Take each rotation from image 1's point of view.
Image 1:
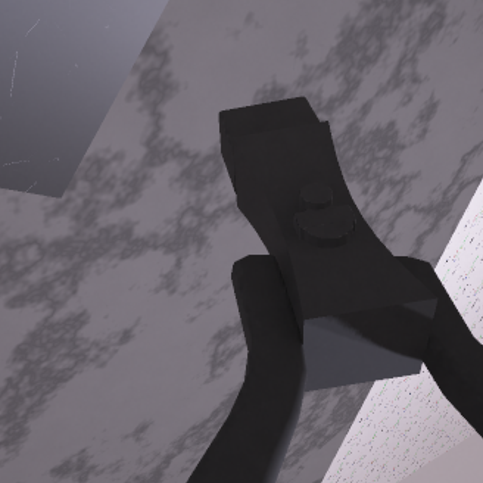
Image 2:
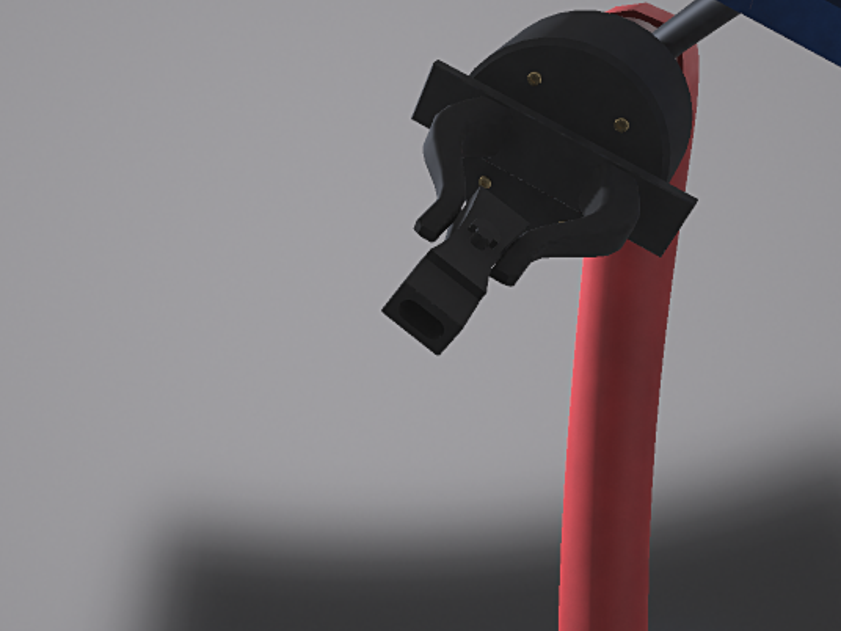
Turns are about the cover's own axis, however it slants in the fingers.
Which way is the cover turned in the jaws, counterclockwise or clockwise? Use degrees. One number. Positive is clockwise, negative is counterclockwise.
-11
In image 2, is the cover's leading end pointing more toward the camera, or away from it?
toward
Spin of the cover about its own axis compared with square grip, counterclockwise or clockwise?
counterclockwise
